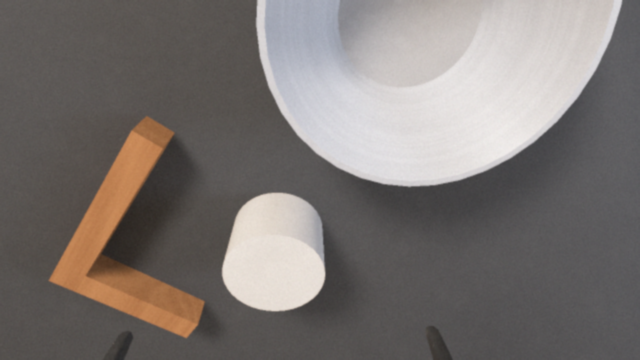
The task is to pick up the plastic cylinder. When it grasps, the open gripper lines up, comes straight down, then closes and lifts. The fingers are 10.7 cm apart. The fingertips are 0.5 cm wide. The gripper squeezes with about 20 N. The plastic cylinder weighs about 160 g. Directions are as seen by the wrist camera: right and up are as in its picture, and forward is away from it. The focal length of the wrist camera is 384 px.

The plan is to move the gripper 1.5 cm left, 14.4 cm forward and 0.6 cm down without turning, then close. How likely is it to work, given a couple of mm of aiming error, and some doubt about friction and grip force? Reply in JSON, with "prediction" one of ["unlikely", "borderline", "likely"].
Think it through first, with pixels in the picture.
Open fingertips: [207, 263] and [352, 262]
Their height above the table: 2.4 cm
Way in: clear.
The fingers overlap it by 2.5 cm from their tips.
Width at the pads: 6.5 cm
Once gripped, the pads press on it about 15° from head-on.
Weight: about 160 g
Center of mass: [276, 250], 1.2 cm horizontally from the middle of where it's gripped
The pads can hold that.
Answer: {"prediction": "likely"}

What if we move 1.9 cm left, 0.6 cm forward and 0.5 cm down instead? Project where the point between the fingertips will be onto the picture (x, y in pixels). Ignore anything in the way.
[232, 340]

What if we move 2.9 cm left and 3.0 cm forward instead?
[223, 305]

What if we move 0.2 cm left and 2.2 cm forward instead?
[281, 311]

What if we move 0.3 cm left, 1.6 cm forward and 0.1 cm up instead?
[278, 312]

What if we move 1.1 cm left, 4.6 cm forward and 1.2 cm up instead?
[268, 270]

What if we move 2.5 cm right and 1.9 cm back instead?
[353, 356]
